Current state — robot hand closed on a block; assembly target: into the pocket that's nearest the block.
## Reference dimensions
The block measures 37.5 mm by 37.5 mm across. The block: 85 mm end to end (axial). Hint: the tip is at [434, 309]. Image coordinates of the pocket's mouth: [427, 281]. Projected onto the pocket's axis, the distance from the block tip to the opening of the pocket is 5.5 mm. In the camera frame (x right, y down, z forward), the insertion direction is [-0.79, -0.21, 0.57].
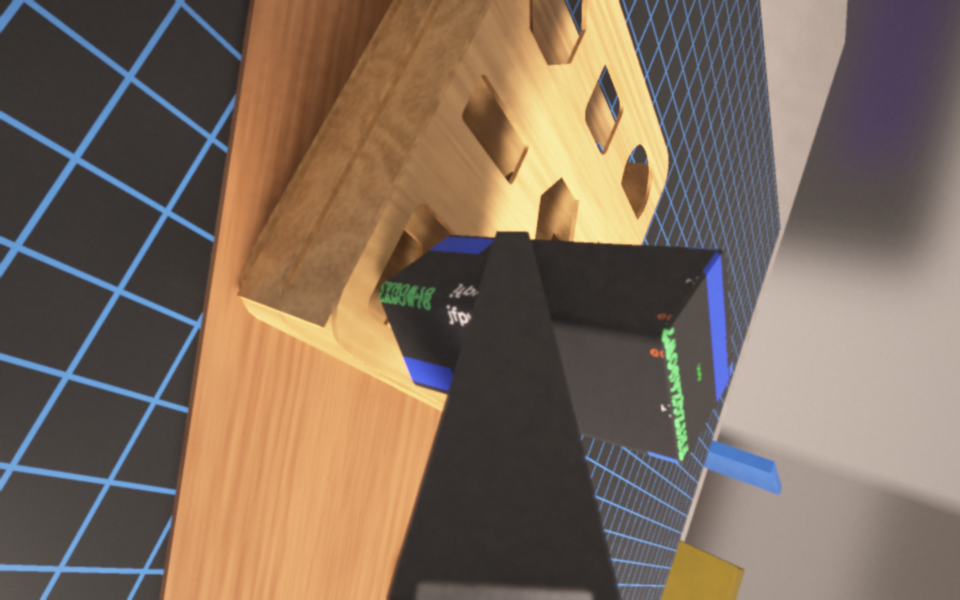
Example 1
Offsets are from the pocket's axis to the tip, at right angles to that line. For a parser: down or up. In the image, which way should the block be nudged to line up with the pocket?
up
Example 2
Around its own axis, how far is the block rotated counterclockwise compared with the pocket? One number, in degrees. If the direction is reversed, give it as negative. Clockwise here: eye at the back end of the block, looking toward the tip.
-33.2
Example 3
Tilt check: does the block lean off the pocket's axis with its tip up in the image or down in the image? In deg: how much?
5.0° down
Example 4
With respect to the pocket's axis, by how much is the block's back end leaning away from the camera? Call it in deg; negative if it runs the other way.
-4.4
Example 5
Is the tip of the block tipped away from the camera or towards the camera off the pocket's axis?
away
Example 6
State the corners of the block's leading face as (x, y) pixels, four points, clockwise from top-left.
[376, 289], [453, 233], [482, 325], [415, 387]
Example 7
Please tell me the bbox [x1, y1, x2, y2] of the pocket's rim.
[363, 197, 478, 355]
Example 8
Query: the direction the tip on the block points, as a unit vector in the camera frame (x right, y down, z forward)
[-0.77, -0.11, 0.63]
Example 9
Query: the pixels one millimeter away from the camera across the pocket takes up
2.0
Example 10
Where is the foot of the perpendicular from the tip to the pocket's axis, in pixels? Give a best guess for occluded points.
[439, 284]
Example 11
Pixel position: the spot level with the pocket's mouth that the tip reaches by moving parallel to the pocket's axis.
[422, 305]
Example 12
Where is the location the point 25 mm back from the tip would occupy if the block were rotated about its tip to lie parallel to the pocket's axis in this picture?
[498, 327]
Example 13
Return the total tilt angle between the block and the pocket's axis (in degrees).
6.7
